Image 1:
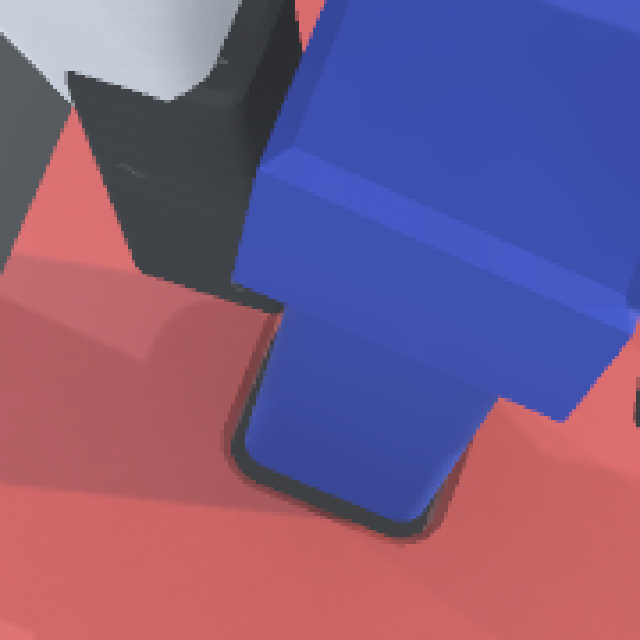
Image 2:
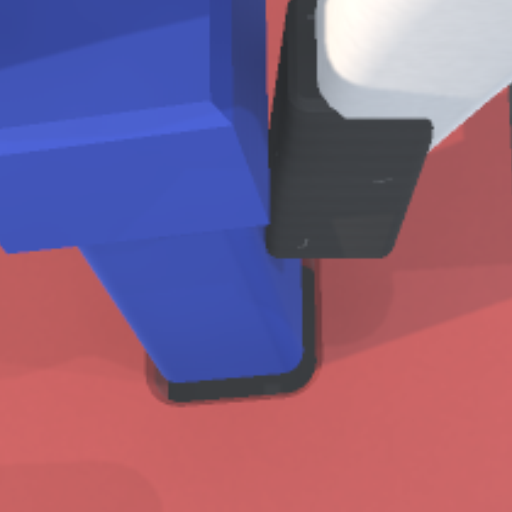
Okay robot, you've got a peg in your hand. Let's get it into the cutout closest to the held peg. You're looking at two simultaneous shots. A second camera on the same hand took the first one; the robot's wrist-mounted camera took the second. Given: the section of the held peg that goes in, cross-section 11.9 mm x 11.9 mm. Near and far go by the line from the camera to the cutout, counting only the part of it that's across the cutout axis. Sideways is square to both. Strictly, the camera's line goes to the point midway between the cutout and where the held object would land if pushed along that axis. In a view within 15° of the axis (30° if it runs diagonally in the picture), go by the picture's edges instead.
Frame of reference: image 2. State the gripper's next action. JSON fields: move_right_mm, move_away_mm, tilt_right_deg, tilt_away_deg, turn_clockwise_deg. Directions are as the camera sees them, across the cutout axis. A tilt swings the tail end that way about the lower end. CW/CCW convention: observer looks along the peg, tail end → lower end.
{"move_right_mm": -0.1, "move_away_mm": -0.2, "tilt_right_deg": 0, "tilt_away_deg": 0, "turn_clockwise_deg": 0}
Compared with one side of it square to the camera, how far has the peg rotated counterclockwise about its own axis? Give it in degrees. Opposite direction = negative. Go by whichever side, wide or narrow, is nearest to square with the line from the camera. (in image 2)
-23
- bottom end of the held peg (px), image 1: (360, 407)
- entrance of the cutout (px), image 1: (359, 409)
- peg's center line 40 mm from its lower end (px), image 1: (503, 102)
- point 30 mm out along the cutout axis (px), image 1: (453, 206)
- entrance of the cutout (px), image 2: (232, 317)
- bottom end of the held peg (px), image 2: (229, 309)
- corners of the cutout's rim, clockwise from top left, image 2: (152, 250), (312, 232), (316, 388), (152, 402)
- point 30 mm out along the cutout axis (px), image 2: (142, 133)
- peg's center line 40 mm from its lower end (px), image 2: (93, 28)
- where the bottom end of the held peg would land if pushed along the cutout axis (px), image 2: (232, 314)
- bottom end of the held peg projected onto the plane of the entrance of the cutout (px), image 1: (358, 413)
